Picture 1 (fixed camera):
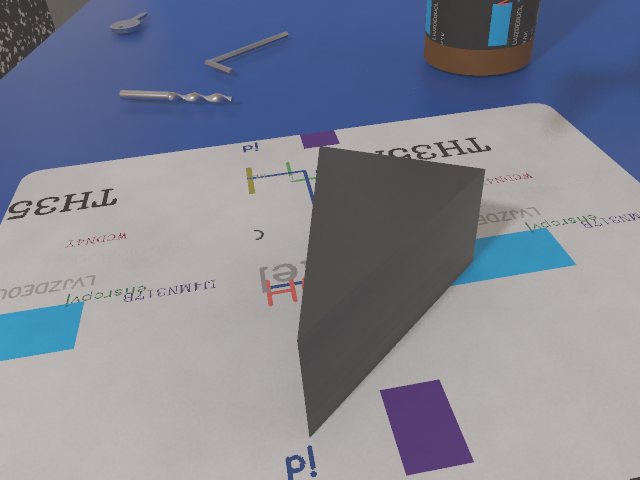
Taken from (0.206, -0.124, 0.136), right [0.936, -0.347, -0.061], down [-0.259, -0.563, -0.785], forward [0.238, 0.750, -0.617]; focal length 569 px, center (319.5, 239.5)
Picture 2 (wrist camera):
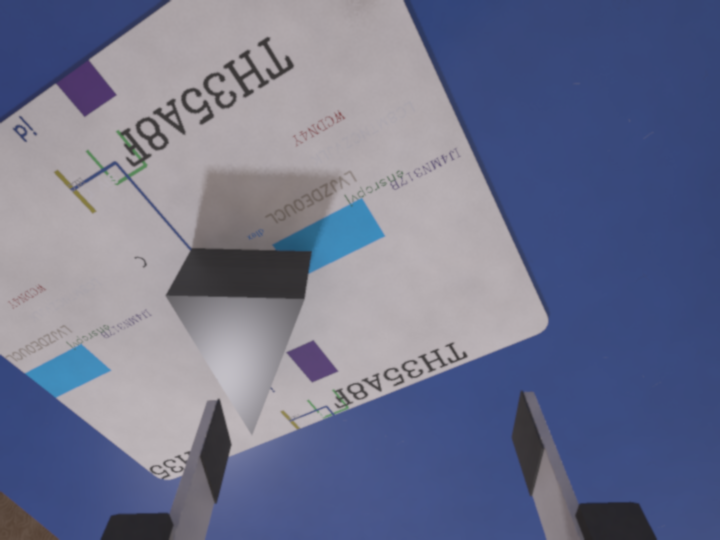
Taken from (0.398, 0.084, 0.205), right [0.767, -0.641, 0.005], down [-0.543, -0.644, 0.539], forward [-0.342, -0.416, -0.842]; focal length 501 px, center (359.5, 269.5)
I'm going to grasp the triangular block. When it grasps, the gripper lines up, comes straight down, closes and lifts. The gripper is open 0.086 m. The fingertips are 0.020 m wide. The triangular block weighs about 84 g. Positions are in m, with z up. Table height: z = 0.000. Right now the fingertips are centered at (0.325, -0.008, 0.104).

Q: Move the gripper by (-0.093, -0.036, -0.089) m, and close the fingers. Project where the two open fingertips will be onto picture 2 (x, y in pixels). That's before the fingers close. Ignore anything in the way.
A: (195, 401) and (354, 397)

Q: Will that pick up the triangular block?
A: Yes

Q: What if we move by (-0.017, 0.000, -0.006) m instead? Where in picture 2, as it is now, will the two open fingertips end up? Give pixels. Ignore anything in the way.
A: (193, 431) and (463, 424)

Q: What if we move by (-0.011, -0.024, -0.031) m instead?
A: (273, 402) and (501, 396)

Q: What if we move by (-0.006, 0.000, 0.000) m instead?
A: (213, 430) and (499, 423)

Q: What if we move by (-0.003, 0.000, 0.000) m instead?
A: (218, 426) and (505, 419)

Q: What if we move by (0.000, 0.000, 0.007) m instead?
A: (221, 440) and (521, 432)

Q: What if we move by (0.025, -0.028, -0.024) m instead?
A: (351, 378) and (602, 371)

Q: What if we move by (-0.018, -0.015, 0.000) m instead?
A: (223, 470) and (490, 463)
